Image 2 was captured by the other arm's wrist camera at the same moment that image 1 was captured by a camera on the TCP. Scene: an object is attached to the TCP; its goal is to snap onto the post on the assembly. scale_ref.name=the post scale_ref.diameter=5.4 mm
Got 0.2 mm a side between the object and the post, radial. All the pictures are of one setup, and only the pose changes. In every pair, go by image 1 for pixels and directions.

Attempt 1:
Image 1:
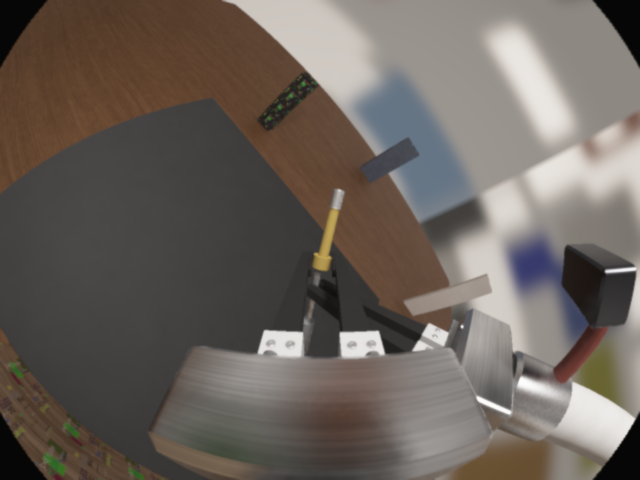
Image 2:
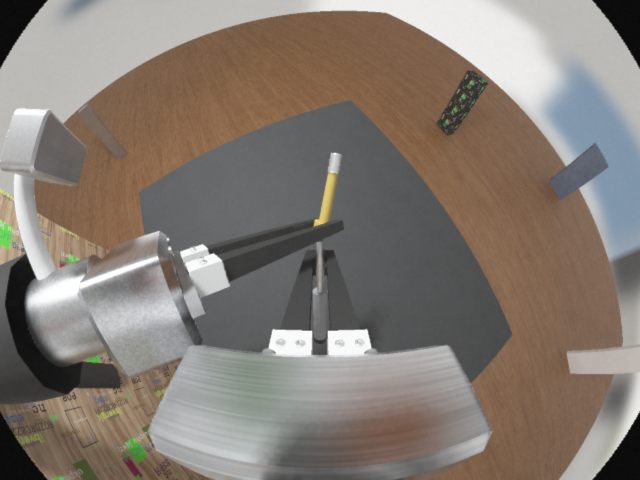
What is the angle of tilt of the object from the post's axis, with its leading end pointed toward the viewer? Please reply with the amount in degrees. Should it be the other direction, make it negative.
11

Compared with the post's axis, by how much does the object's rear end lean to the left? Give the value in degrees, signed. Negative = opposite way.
-2

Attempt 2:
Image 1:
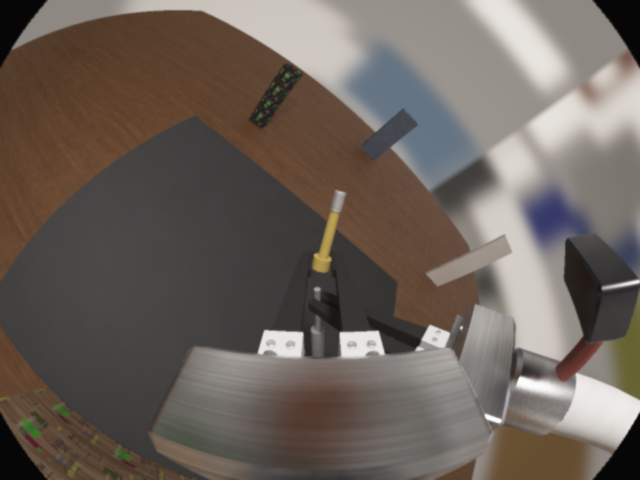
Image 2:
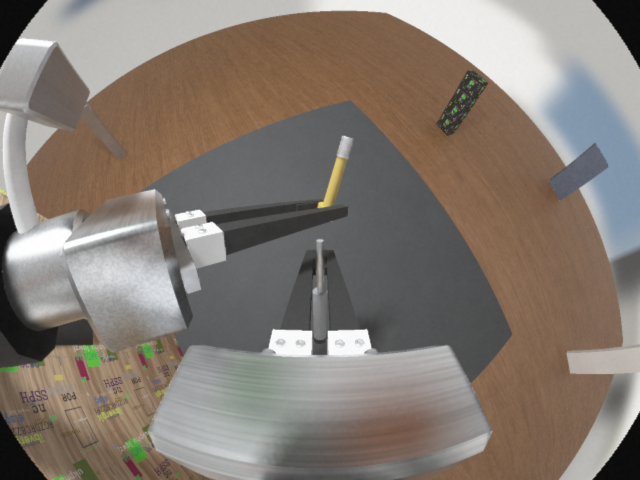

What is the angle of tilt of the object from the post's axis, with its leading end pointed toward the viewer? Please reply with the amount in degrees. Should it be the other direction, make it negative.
7

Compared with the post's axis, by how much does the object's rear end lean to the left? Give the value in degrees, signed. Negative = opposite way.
-14
